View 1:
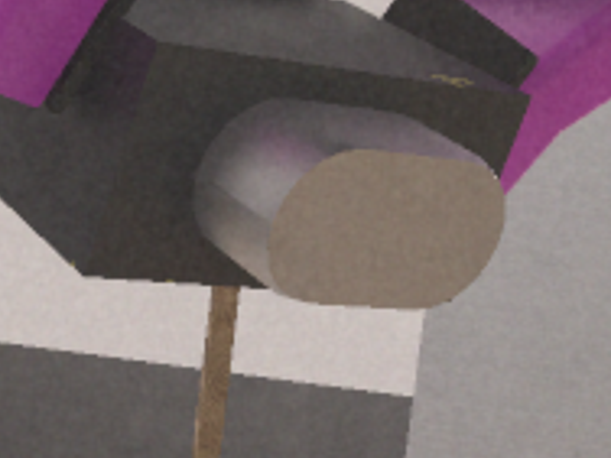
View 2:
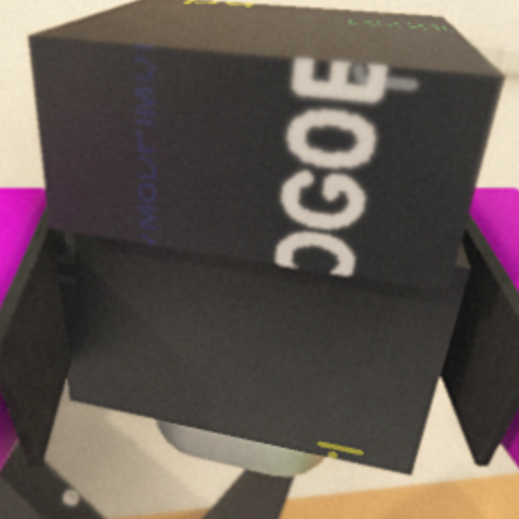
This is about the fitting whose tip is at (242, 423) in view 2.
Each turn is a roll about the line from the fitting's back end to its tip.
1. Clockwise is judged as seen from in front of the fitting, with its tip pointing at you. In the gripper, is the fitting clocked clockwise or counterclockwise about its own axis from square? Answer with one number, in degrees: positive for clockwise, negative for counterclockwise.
-13
